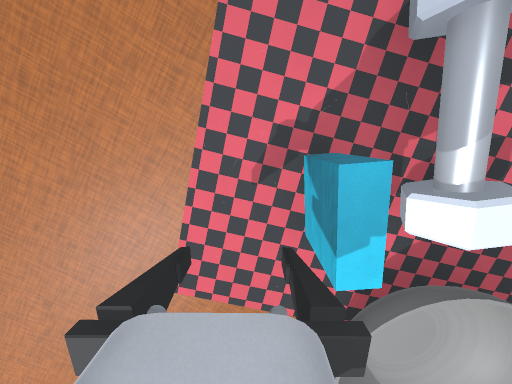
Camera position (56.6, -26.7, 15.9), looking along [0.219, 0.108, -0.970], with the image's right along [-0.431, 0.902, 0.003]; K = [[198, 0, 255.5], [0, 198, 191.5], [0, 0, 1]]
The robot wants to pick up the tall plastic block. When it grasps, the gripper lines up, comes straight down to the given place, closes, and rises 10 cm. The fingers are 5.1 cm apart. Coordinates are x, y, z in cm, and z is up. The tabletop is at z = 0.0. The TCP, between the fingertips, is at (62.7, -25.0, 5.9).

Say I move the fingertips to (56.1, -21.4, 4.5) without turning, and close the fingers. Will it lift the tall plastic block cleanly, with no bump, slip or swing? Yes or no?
Yes
